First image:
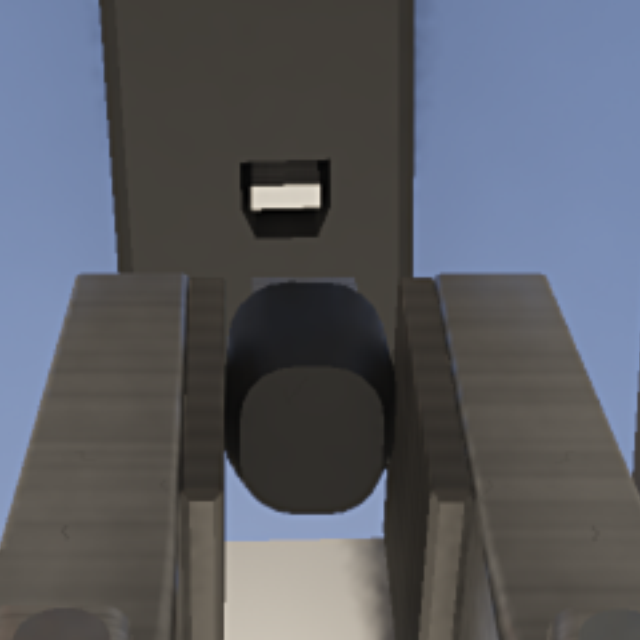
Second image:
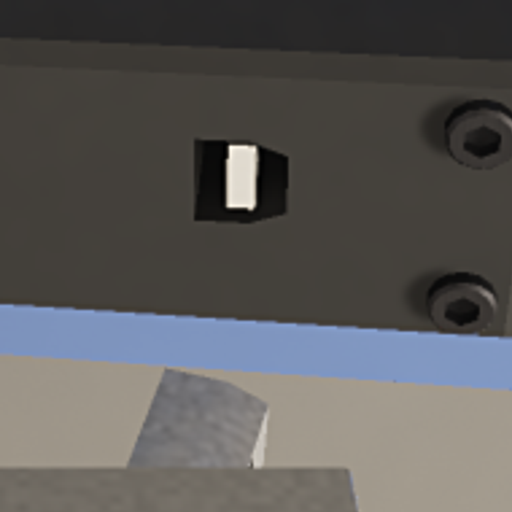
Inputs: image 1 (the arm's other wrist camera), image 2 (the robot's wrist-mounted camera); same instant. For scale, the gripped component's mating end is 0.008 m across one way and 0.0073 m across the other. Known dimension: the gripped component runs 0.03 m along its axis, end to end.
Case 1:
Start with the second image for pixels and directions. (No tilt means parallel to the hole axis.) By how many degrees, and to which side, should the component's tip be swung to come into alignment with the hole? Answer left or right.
10 degrees, left
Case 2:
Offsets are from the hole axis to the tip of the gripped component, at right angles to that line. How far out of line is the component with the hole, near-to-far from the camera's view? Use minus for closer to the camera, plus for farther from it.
-1 mm
